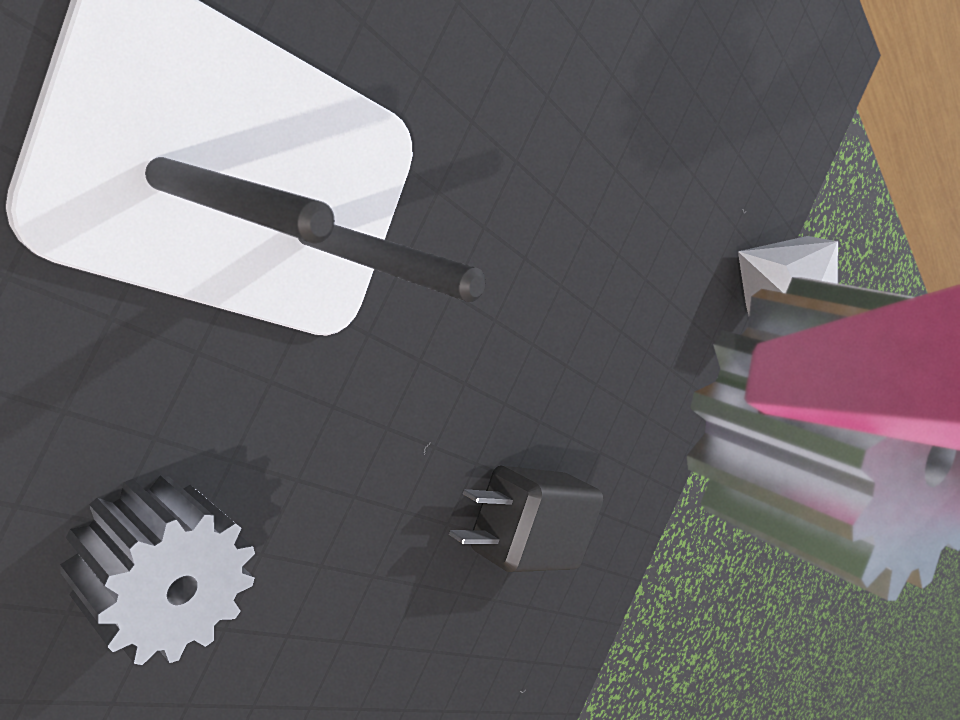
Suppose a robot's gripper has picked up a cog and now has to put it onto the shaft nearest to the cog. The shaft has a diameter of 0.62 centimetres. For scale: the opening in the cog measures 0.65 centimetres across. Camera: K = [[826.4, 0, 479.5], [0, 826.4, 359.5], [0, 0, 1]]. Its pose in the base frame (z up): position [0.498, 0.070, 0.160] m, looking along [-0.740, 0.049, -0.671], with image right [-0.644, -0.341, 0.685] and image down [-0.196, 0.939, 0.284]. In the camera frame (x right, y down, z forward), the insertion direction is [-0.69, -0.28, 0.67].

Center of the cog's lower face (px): [773, 404]
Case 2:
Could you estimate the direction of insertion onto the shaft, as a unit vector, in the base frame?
[0.00, 0.00, -1.00]
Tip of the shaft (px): [477, 286]
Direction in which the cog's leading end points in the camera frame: [-0.58, -0.24, 0.78]
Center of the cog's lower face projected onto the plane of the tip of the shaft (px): [467, 298]
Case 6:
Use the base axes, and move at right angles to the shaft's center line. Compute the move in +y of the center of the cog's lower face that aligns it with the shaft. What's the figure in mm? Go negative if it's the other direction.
-2.5
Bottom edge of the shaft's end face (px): [473, 296]
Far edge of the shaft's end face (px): [484, 289]
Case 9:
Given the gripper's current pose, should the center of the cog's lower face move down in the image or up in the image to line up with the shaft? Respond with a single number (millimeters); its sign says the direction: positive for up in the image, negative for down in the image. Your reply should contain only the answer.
2.5
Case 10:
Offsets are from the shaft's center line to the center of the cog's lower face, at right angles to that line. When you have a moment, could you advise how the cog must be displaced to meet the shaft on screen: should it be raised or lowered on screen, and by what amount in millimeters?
Raised, 2.5 mm
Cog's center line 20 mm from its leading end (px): [932, 455]
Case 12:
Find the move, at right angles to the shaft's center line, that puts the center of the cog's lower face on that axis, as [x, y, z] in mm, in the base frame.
[-1.4, -2.5, 0.0]
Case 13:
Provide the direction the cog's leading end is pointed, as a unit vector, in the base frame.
[-0.16, 0.02, -0.99]
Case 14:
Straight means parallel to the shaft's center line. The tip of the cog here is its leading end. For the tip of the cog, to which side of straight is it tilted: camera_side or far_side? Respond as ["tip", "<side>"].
["tip", "far_side"]
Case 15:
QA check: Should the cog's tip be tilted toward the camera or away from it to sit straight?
The tip should be tilted 9° toward the camera.
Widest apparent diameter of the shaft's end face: 22 px
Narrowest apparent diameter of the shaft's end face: 15 px
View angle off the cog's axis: 58°
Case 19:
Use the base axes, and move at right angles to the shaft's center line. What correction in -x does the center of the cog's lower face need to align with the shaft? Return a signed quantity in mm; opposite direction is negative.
1.4
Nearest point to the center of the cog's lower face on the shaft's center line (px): [784, 387]
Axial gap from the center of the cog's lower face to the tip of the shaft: 57.7 mm
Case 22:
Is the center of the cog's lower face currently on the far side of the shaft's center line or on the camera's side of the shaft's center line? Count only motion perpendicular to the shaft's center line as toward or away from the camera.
Camera's side
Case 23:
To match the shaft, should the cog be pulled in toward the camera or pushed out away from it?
Pushed out
